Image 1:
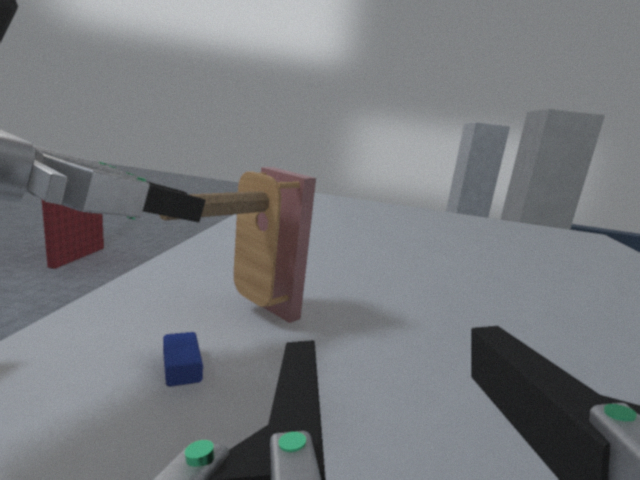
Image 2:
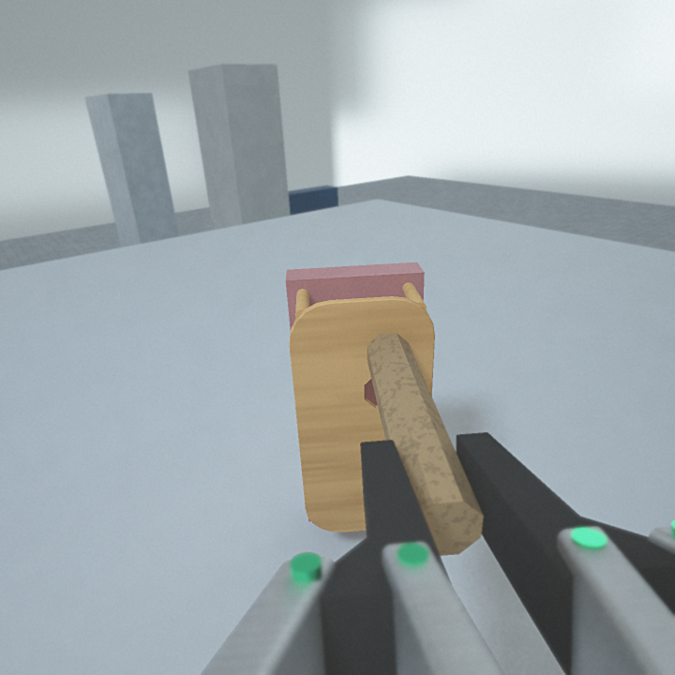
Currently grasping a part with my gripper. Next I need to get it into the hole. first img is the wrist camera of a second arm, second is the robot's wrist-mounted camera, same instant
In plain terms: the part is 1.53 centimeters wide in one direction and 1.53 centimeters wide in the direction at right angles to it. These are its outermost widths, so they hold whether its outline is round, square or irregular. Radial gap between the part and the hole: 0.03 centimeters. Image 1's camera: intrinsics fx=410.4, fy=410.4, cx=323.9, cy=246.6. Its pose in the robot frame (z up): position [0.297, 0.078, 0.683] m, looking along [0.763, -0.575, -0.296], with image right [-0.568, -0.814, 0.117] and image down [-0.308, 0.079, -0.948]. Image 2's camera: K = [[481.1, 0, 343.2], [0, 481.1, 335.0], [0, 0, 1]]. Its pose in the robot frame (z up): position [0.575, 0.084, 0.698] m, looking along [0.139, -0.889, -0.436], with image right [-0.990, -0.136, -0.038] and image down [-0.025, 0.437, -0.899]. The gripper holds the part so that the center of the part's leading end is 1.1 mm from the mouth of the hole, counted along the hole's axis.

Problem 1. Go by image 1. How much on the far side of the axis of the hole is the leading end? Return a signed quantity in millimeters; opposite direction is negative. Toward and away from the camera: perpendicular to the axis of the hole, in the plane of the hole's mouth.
-6
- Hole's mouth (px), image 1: (261, 222)
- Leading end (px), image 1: (262, 201)
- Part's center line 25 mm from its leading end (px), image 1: (236, 203)
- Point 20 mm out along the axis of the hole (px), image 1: (241, 224)
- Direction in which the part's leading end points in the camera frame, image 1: [0.68, -0.13, 0.72]
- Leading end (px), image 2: (387, 352)
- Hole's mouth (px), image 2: (384, 391)
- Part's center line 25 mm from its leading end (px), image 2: (399, 388)
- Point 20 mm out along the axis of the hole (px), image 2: (393, 422)
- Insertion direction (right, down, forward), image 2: [-0.07, -0.43, 0.90]
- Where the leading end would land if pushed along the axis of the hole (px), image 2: (387, 350)
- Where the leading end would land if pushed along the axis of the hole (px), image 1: (263, 201)
